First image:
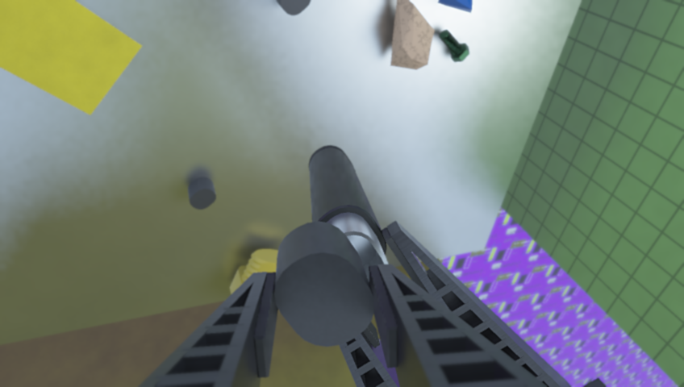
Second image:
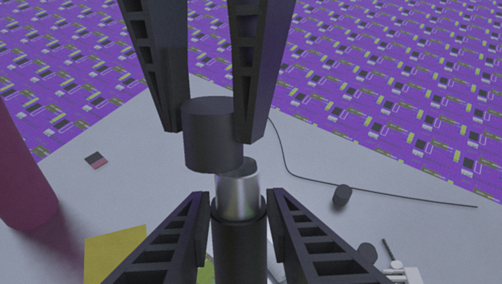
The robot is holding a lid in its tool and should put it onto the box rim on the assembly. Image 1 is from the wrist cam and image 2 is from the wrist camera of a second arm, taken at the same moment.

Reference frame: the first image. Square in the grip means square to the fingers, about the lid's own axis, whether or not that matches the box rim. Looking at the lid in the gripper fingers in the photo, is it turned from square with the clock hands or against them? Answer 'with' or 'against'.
against
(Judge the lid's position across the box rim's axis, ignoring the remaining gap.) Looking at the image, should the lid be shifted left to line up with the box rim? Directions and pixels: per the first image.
No
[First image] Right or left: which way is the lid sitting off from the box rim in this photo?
left
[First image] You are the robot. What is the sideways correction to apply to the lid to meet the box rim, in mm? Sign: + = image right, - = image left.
+10.5 mm
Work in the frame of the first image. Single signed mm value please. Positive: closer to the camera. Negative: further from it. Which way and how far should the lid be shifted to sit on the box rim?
-2.6
